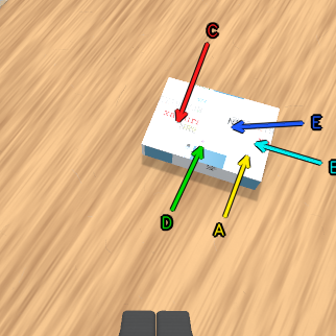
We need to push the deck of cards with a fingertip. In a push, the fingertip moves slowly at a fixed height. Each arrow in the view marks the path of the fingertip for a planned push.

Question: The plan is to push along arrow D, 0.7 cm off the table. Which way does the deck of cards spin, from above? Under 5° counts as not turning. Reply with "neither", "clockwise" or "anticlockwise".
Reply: neither
